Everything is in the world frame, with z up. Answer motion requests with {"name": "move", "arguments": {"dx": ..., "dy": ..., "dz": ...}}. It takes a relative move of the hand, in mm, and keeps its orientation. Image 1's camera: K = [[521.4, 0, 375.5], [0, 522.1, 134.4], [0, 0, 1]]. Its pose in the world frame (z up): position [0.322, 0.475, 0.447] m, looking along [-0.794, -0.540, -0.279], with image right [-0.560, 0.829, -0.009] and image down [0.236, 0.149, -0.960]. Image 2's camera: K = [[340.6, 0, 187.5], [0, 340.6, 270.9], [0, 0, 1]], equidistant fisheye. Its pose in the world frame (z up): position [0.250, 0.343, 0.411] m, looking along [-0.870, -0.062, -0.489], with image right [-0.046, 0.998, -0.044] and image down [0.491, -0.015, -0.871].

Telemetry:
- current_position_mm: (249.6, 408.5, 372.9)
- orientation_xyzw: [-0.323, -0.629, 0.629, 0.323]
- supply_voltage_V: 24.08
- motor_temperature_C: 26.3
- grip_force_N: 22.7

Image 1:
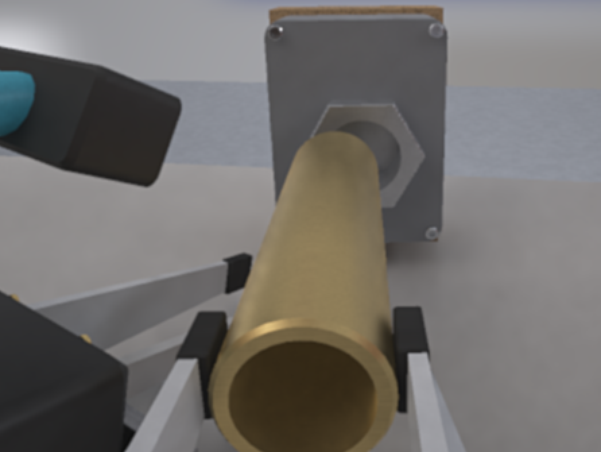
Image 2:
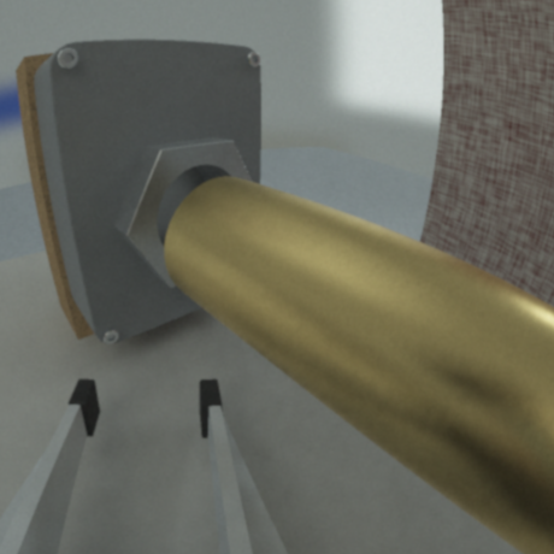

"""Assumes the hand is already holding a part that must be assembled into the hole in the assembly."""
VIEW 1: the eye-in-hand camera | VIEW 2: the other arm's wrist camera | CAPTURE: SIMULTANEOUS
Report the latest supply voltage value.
24.08 V
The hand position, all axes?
(249.6, 408.5, 372.9)
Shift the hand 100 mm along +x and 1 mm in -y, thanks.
{"name": "move", "arguments": {"dx": 100.0, "dy": -1.0, "dz": 0.0}}
